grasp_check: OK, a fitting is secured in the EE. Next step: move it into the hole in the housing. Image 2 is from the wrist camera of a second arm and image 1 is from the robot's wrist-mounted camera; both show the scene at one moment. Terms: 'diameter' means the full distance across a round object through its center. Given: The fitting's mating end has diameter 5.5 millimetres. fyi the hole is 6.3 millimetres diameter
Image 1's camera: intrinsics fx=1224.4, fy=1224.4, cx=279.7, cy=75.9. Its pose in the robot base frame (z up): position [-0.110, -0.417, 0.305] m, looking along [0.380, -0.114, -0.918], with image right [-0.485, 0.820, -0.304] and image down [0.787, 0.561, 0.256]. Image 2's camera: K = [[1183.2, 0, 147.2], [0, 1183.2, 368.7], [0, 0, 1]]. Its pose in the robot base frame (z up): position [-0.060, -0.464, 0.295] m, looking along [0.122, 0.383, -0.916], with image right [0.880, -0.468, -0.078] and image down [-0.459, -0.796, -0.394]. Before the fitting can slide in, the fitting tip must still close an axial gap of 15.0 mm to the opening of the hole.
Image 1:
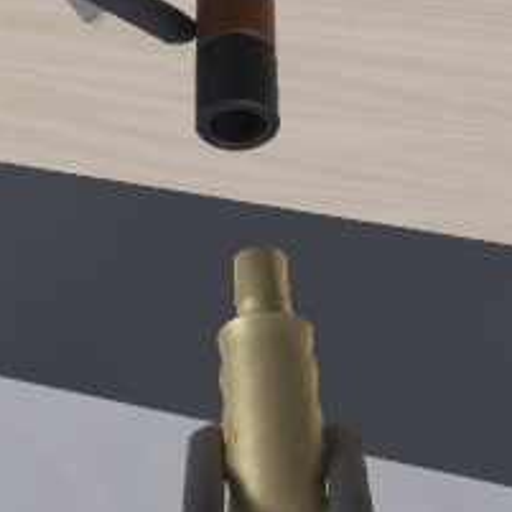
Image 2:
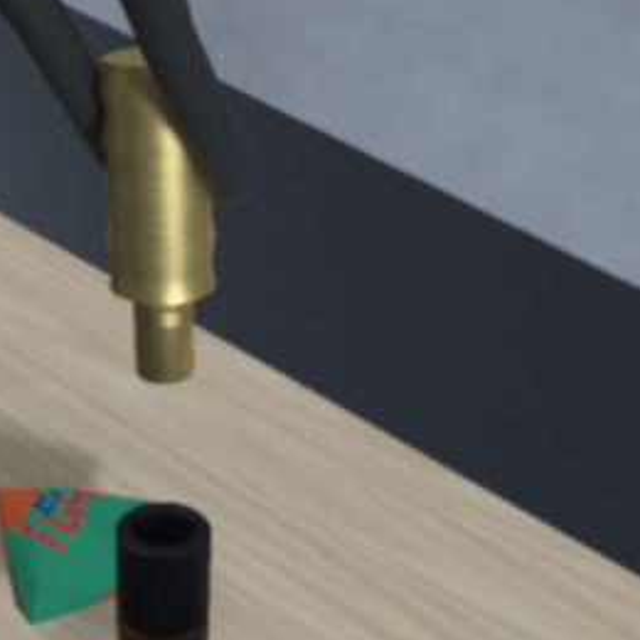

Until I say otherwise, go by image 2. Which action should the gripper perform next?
Shift the fitting 3.4 mm nearer to the camera. Then push it straight in.
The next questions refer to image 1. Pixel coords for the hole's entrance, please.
[237, 128]
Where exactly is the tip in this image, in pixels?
[259, 259]
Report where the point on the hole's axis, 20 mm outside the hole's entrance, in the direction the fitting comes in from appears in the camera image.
[239, 288]
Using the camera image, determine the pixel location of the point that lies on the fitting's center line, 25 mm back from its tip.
[277, 495]
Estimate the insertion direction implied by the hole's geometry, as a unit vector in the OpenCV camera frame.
[-0.03, -0.78, 0.63]
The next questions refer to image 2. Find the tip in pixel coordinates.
[164, 372]
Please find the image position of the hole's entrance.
[163, 526]
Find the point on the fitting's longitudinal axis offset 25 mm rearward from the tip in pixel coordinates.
[157, 106]
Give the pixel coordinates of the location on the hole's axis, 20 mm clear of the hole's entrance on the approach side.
[165, 340]
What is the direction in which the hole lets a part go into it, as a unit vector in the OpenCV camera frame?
[0.00, 0.89, 0.45]
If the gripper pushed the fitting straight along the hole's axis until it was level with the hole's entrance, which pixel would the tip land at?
[163, 506]
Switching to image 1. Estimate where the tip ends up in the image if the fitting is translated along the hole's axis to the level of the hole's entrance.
[256, 142]
